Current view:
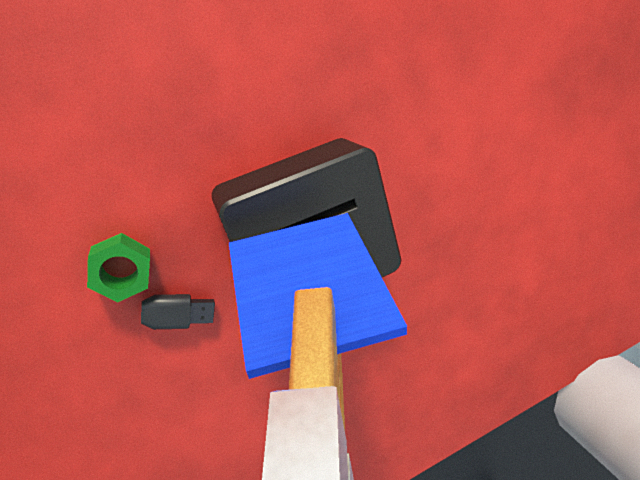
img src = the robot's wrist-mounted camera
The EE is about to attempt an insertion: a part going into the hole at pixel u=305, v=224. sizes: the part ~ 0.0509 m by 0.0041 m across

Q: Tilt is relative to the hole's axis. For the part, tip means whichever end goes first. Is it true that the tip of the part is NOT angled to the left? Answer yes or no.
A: yes
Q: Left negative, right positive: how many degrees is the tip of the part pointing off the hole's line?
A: 4.7°
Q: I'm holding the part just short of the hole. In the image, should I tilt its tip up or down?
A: Down
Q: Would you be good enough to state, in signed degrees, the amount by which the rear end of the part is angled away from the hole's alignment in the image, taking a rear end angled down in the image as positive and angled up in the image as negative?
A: +14.5°
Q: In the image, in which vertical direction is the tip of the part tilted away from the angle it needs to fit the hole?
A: Up
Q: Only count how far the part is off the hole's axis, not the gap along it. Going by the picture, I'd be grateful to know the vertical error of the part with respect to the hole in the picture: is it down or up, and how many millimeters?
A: Up, 3 mm
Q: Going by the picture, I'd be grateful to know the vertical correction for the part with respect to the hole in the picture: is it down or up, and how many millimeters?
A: Down, 3 mm
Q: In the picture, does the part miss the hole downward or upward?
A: It misses upward in the picture.
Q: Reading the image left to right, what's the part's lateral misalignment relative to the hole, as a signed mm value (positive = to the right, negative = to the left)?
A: -11 mm
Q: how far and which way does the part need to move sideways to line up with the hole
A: 11 mm right
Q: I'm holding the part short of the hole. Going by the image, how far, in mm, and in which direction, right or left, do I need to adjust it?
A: 11 mm, right
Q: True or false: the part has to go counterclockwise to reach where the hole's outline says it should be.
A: True.
